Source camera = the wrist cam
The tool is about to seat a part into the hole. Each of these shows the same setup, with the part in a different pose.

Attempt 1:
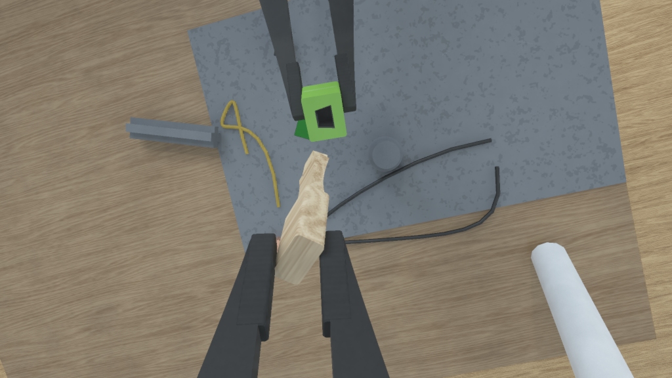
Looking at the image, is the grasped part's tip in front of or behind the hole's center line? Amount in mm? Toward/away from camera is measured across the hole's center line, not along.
behind, 4.0 mm
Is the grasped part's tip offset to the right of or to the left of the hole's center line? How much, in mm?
left, 6.1 mm
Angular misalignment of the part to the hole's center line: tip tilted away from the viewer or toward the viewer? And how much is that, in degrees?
away, 3.3 degrees
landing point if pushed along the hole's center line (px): (315,124)
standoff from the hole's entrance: 46.8 mm

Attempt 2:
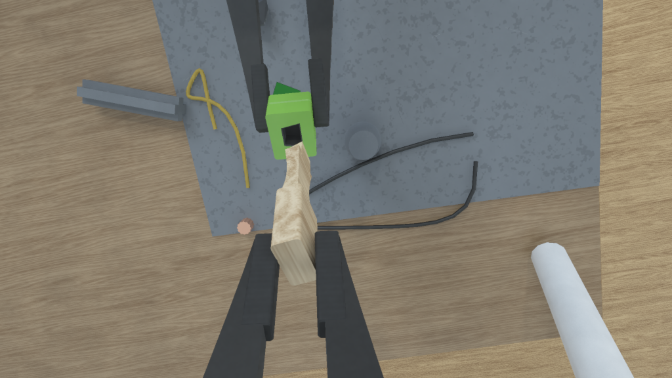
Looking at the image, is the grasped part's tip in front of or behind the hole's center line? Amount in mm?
in front, 0.9 mm
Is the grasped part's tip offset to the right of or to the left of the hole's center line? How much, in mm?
right, 4.0 mm
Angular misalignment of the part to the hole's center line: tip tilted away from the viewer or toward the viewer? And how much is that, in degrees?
away, 6.9 degrees
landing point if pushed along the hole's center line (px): (299,135)
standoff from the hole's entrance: 16.8 mm

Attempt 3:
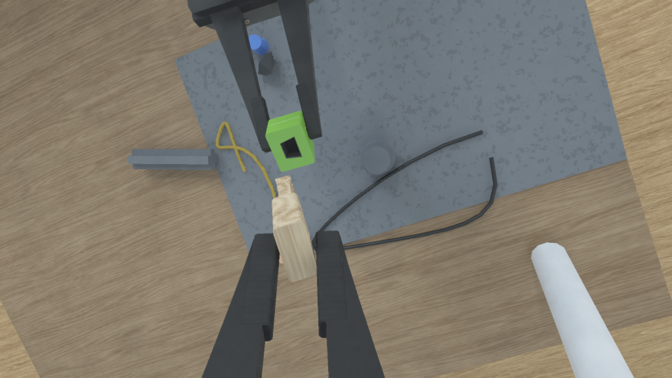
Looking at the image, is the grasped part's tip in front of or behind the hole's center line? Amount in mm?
in front, 1.4 mm
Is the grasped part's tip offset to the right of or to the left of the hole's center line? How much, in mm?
left, 0.8 mm
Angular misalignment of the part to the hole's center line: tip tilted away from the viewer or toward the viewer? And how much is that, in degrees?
away, 18.7 degrees
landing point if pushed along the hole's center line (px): (289,147)
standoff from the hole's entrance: 48.0 mm

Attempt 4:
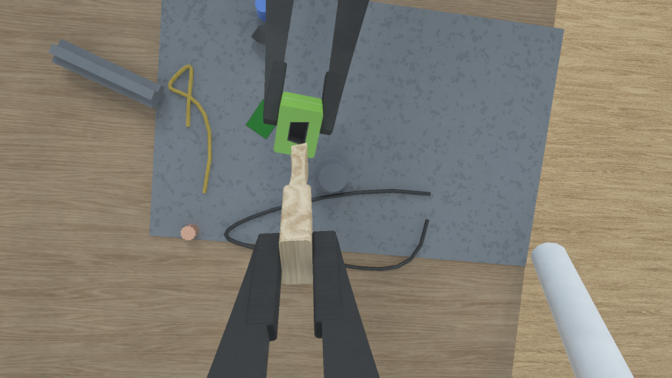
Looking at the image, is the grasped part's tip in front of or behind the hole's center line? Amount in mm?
in front, 0.8 mm
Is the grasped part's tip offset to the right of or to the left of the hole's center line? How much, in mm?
right, 2.0 mm
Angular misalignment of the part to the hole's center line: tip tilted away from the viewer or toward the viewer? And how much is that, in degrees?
0.0 degrees
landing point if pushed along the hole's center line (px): (301,132)
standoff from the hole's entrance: 25.3 mm

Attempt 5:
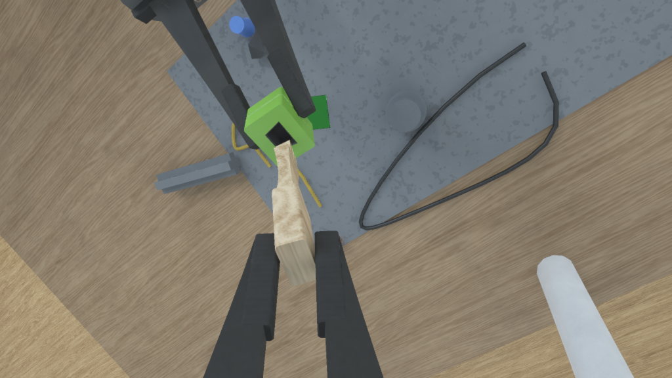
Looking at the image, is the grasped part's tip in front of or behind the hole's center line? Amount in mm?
behind, 4.7 mm
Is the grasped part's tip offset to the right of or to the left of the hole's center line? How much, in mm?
right, 2.8 mm
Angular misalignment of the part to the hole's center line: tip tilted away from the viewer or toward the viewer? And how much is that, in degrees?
away, 2.7 degrees
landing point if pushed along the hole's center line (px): (285,145)
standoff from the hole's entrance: 5.9 mm

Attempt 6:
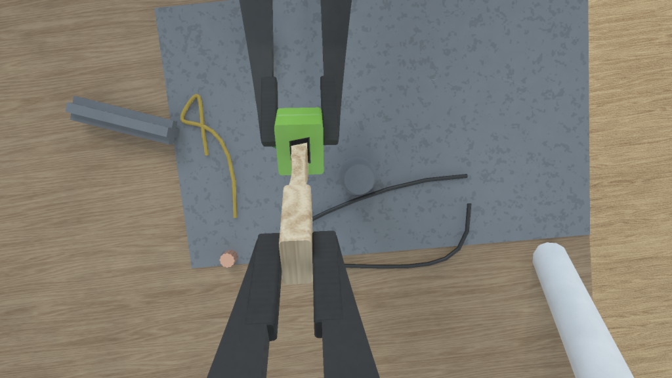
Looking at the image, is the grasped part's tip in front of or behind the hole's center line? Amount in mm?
0.0 mm
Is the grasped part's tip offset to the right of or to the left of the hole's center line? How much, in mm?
0.0 mm
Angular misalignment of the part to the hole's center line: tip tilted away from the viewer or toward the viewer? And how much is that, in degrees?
0.0 degrees
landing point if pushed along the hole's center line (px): (300,150)
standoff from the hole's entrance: 2.6 mm

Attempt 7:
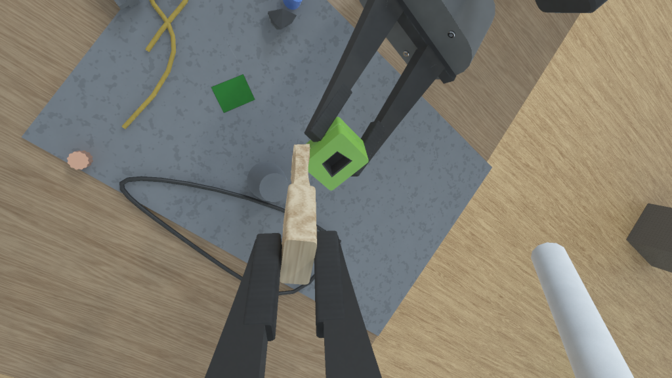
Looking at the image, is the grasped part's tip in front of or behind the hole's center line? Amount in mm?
in front, 12.3 mm
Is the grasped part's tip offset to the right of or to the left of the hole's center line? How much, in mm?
left, 18.6 mm
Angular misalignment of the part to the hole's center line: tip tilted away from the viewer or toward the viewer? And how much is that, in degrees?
0.0 degrees
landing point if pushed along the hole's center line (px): (300,145)
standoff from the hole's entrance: 8.4 mm

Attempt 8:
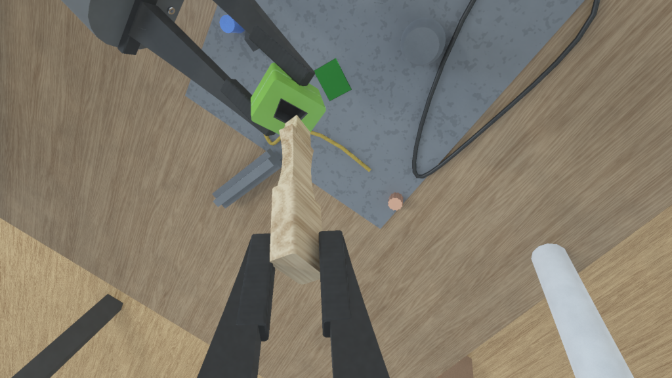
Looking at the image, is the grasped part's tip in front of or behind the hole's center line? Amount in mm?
behind, 3.7 mm
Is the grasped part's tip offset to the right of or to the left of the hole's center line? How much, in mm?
right, 2.5 mm
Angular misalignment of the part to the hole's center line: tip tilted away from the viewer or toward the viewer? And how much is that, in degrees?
toward, 8.7 degrees
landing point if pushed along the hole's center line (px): (295,119)
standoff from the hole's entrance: 6.6 mm
